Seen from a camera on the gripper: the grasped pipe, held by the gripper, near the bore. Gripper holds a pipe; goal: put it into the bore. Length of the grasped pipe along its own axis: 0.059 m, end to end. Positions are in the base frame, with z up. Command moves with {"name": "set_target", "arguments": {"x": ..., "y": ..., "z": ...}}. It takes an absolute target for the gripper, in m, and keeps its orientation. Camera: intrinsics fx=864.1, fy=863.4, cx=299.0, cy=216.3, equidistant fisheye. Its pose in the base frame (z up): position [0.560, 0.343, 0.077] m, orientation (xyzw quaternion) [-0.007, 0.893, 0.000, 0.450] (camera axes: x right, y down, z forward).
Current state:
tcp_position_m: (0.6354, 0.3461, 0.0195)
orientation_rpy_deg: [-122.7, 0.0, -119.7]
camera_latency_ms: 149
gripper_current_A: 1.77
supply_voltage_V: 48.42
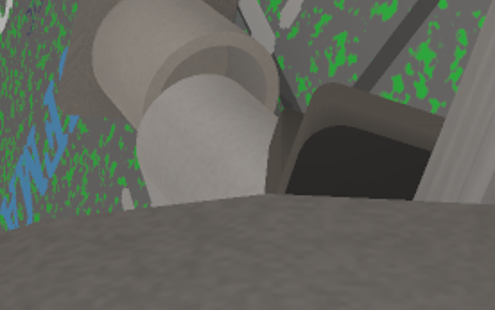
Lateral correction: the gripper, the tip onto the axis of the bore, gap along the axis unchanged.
{"name": "set_target", "arguments": {"x": 0.6350, "y": 0.3454, "z": 0.0122}}
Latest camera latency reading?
149 ms
